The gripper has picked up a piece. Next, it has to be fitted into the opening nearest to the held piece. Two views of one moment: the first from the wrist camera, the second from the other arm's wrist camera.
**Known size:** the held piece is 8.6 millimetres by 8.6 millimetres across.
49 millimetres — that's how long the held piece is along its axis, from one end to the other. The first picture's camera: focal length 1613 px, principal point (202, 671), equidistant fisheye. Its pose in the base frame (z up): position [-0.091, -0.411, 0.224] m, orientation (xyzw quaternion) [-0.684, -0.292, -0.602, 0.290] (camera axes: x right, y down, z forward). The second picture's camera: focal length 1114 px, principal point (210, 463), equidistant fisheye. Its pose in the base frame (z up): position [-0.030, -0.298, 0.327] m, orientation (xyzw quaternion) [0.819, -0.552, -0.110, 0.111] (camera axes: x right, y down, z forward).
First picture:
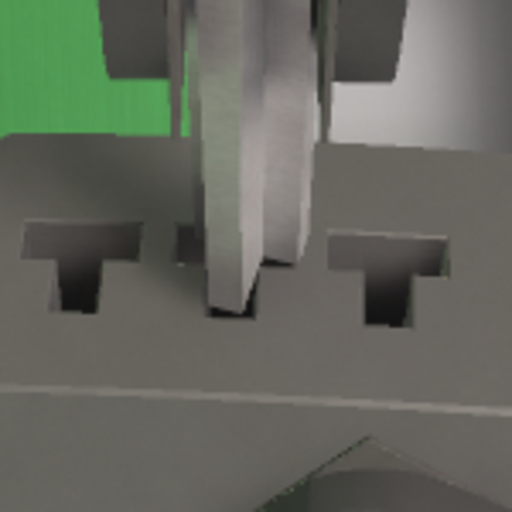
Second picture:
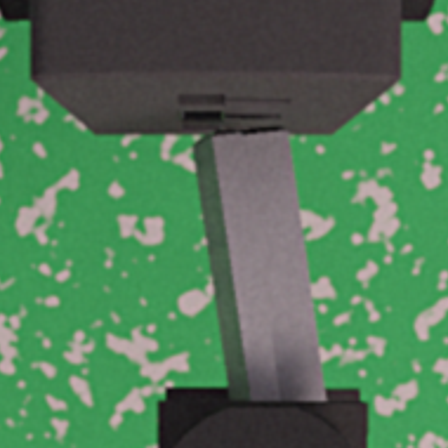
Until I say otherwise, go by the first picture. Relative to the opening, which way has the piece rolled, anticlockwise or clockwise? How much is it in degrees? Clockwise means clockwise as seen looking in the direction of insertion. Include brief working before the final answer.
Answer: Across its leading end, its midline runs from (197, 258) to (285, 281)
Matched to the opening, that would run from (195, 267) to (287, 271)
So it's rolled about 14° clockwise
Answer: clockwise, 14°

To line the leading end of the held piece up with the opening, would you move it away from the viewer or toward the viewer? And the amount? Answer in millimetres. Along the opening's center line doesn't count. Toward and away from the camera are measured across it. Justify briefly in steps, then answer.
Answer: The first picture: leading end at (241, 269), opening at (232, 270)
The second picture: leading end at (242, 130), opening at (230, 116)
Let g be the gap along the axis, d the offset away from the first picture's camera, and s the offset to the right in the first picture
s ≈ 0.7 mm
In the first picture it looks 0.1 mm out along the axis: 0.66 g + 0.75 d = 0.1
In the second picture it looks 1.5 mm out along the axis: 0.99 g - 0.11 s = 1.5
Solving: g = 1.6 mm, d = -1.3 mm
Answer: away, 1.3 mm

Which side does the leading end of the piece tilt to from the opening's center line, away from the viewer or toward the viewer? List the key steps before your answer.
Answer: If it were straight, the piece would be seen about 41° from end-on
It's seen about 33° from end-on
Its tail end leans 41 - 33 = 8° toward the viewer, so its leading end points away from the viewer
Answer: away
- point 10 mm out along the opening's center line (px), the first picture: (232, 185)
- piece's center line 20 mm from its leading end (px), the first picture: (240, 116)
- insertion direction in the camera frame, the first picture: [0.01, 0.45, 0.89]
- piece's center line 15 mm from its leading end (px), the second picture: (264, 278)
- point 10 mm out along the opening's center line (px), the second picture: (230, 215)
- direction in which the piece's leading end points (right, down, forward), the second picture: [-0.15, -0.97, -0.20]
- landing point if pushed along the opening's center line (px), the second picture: (242, 115)
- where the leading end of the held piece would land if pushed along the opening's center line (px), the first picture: (241, 282)
